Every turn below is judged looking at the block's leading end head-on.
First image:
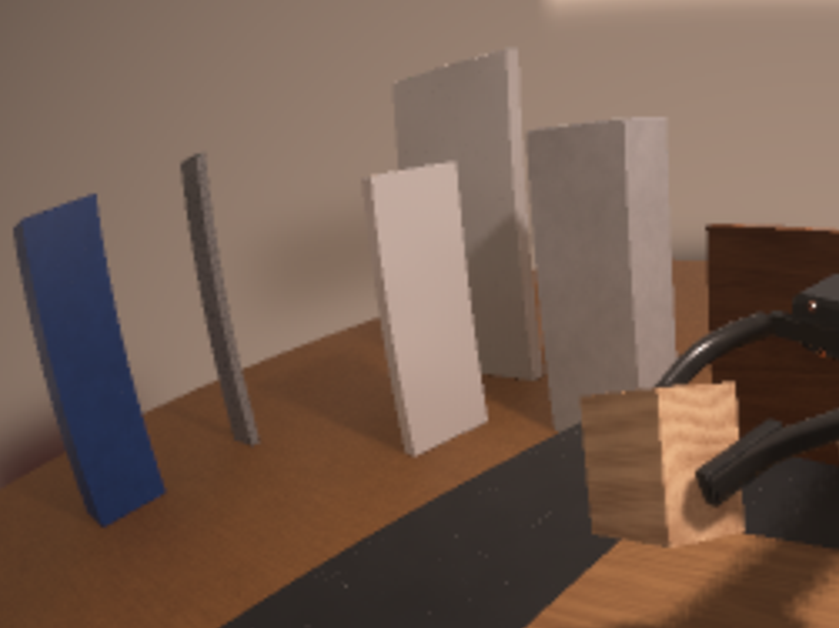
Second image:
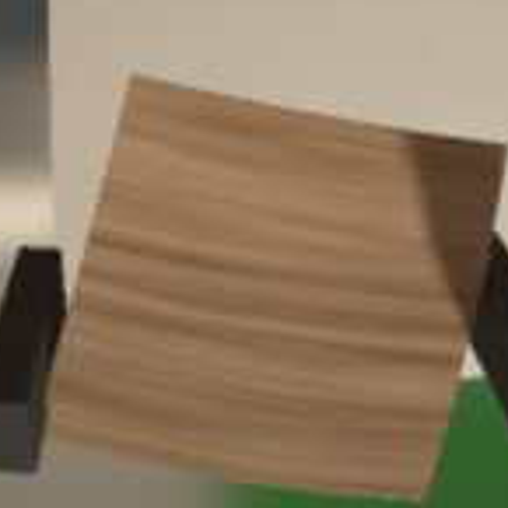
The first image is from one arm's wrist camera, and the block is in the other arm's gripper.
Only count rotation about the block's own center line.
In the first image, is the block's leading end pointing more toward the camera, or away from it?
Toward
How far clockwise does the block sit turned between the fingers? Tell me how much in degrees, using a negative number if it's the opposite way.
-15
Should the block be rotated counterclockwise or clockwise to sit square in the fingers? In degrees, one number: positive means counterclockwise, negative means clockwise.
-15
